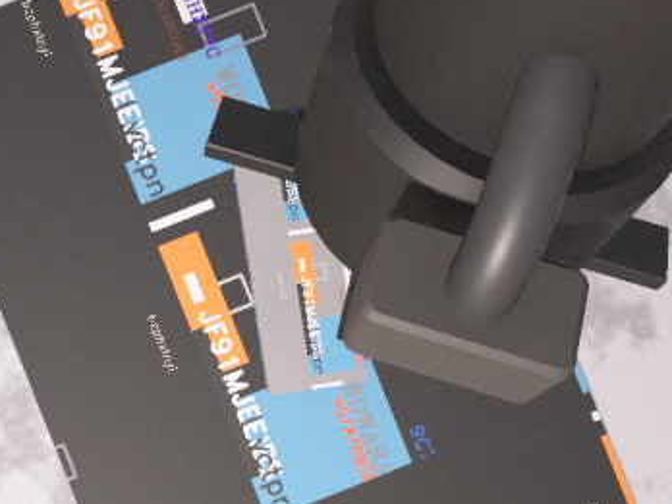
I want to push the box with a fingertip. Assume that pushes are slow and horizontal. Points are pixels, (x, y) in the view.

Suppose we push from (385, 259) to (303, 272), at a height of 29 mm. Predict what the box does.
It slides along with almost no turn.
